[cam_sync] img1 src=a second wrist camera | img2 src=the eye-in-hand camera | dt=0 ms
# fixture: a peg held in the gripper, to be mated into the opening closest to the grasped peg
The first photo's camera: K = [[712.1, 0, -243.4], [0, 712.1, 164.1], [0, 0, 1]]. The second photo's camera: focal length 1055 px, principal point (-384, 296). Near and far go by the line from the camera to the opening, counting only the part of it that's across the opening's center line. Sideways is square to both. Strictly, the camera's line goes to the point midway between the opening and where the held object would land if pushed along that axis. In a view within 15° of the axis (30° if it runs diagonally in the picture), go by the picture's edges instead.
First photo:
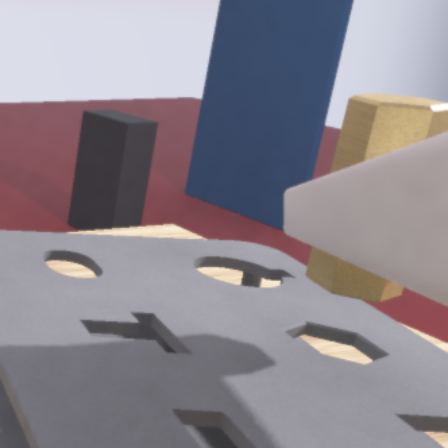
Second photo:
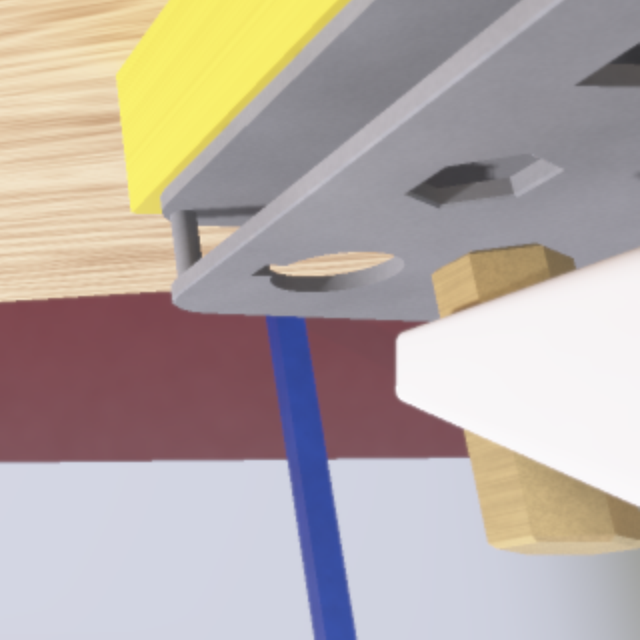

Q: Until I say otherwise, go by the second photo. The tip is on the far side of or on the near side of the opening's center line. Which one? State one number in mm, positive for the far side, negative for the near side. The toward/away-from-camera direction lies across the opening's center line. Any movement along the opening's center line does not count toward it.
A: -0.6
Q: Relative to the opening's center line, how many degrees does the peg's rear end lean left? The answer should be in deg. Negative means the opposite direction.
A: 0
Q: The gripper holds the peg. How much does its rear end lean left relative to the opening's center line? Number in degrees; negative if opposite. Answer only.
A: 0
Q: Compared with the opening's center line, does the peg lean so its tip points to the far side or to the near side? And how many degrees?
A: 0°
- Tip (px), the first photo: (351, 287)
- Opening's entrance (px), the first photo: (333, 341)
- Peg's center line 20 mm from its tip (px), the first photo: (374, 201)
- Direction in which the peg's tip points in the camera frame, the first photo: [-0.02, 0.96, 0.27]
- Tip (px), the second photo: (499, 262)
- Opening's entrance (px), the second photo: (481, 182)
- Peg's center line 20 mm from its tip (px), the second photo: (529, 392)
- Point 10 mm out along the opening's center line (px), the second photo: (496, 242)
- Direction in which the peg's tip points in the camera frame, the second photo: [0.07, -0.94, 0.34]
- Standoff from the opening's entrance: 13.3 mm
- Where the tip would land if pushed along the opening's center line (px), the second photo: (480, 181)
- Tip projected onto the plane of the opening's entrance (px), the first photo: (337, 342)
